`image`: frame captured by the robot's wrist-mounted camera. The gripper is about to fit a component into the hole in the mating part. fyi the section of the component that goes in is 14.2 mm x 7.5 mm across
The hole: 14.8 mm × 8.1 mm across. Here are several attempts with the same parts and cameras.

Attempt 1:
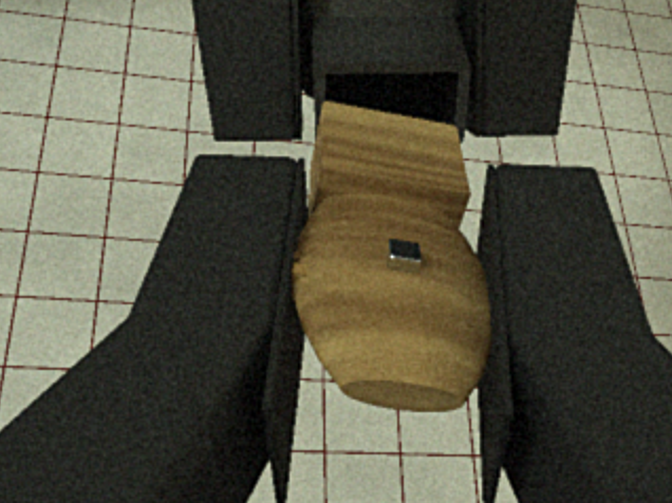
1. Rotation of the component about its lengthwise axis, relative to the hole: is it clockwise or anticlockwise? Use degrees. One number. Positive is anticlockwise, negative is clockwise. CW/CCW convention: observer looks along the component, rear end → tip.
-12
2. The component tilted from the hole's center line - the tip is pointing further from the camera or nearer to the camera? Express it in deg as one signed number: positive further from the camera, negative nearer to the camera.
3
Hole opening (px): (391,105)

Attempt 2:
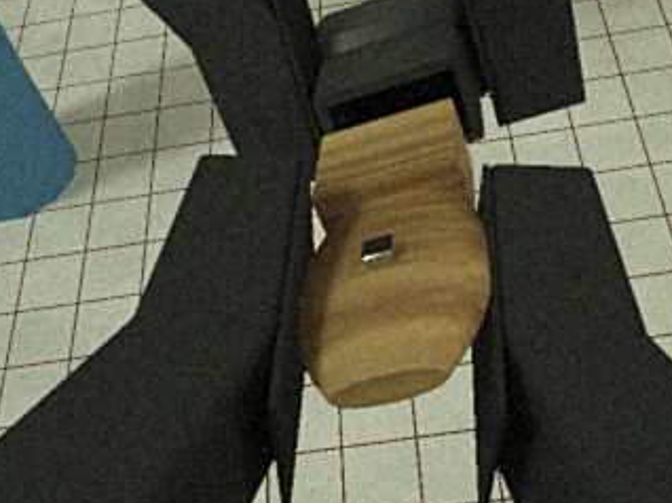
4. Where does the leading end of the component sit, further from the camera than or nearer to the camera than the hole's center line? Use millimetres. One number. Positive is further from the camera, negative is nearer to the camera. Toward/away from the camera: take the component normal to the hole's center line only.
0.0
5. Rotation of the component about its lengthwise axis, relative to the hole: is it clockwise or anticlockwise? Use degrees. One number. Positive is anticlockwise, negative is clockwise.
0
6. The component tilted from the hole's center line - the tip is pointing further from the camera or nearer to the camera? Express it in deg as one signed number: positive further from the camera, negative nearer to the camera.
0
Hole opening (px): (399,119)

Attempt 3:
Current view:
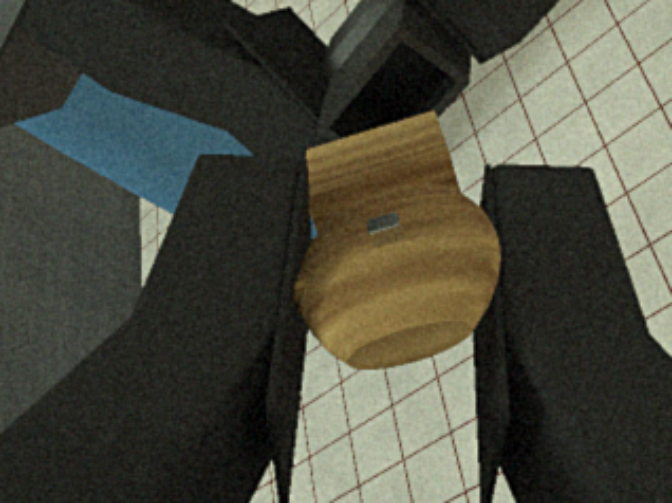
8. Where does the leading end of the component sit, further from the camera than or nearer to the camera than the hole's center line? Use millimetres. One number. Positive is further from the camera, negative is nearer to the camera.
-0.1
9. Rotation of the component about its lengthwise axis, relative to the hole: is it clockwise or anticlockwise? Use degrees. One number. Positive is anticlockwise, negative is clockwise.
-36
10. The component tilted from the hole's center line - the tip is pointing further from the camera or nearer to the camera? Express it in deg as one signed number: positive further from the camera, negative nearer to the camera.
14
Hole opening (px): (391,105)

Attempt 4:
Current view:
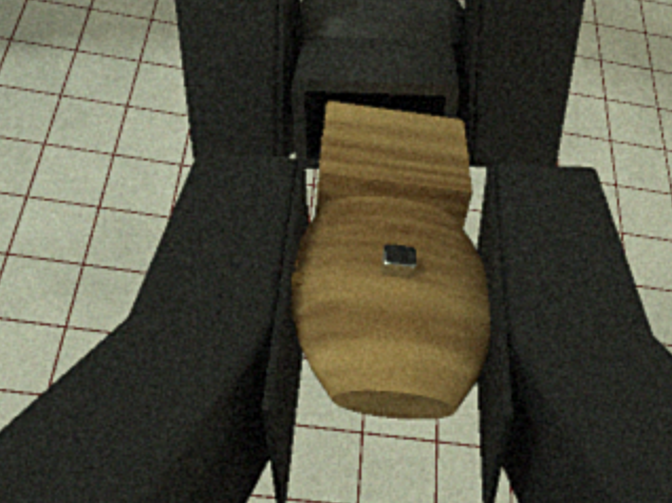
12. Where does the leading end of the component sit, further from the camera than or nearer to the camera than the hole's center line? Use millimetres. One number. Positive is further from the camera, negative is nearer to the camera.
0.6
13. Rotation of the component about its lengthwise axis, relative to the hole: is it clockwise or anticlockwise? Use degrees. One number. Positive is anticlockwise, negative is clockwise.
-8
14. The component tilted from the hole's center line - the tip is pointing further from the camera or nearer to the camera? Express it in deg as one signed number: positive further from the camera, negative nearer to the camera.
-3
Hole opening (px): (374,128)
